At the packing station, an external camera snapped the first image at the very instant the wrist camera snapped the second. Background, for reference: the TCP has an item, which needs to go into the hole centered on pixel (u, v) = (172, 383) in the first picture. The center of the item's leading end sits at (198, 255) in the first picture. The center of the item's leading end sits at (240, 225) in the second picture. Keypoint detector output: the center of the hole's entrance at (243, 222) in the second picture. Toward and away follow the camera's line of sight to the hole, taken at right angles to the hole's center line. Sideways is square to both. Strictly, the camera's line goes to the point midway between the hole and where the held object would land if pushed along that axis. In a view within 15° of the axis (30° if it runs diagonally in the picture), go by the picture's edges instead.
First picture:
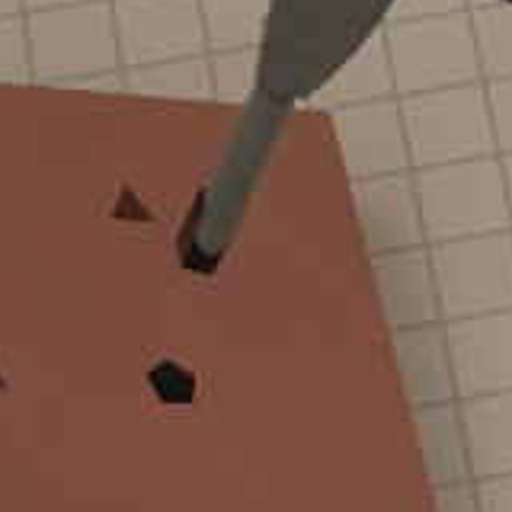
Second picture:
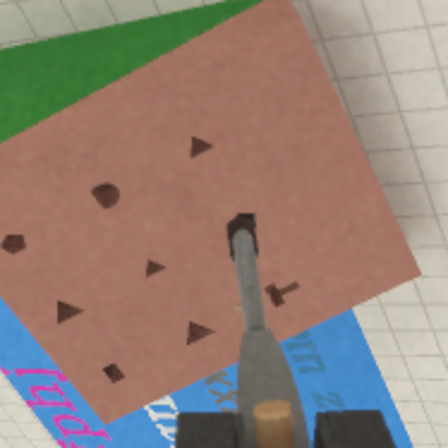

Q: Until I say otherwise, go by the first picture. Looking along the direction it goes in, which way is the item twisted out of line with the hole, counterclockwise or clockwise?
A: It's twisted 19° clockwise out of line.
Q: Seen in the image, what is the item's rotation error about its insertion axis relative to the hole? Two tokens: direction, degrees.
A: clockwise 19
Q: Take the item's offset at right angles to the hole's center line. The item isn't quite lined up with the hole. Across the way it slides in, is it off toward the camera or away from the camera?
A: away
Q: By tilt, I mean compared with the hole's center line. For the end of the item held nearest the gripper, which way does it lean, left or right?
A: left
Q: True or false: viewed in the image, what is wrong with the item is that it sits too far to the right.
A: False
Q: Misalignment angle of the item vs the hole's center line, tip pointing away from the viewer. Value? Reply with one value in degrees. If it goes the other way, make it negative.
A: 5
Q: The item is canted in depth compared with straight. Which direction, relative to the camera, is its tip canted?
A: Away from the camera
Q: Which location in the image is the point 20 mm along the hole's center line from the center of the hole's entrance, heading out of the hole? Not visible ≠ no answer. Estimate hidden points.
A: (265, 256)
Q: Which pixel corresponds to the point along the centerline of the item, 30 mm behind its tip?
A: (296, 45)
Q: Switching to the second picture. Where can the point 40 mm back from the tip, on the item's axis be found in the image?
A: (268, 411)
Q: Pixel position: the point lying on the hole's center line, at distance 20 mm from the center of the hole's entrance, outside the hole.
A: (272, 297)
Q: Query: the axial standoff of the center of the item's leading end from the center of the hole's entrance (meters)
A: 0.0090 m
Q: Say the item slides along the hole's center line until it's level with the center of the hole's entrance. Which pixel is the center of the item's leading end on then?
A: (227, 193)
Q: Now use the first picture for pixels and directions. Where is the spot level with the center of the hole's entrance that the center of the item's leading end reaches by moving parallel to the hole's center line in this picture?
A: (158, 312)
